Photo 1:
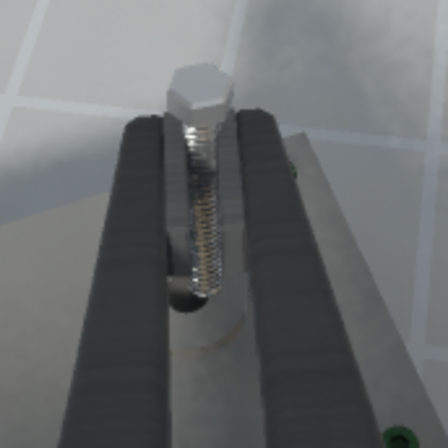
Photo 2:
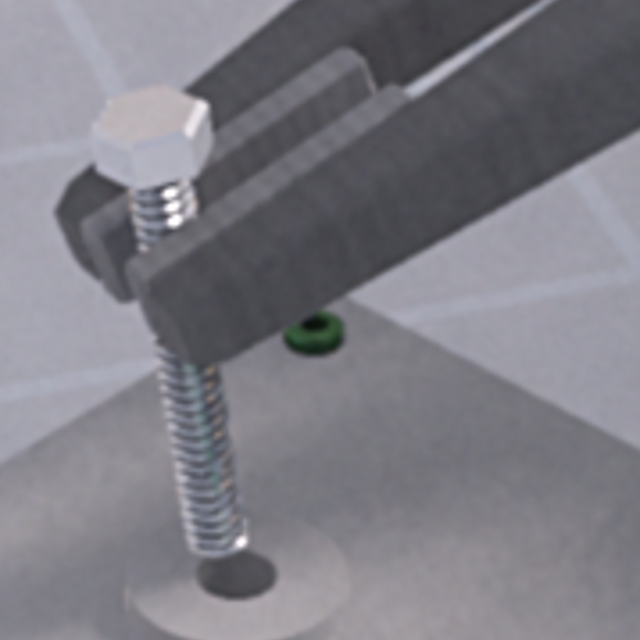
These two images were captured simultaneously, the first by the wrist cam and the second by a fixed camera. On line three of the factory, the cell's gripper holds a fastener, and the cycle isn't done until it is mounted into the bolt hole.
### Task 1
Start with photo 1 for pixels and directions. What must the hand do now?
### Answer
Tilt the fastener's top 3° to the left and 6° toward the viewer, pivoting on its tip. Move the fastener 2.2 mm to the left. Then slide it straight in.
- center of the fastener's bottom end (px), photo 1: (205, 284)
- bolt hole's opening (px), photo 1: (187, 292)
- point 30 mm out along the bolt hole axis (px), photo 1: (166, 135)
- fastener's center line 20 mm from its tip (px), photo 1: (202, 165)
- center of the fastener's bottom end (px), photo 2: (217, 540)
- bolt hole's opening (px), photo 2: (236, 575)
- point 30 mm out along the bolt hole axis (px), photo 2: (234, 177)
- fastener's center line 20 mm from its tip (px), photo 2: (175, 284)
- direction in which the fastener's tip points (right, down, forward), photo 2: [0.12, 0.79, 0.60]
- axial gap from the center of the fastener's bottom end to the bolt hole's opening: 1.4 mm
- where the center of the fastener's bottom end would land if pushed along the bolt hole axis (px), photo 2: (217, 557)
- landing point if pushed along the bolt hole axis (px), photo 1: (206, 290)
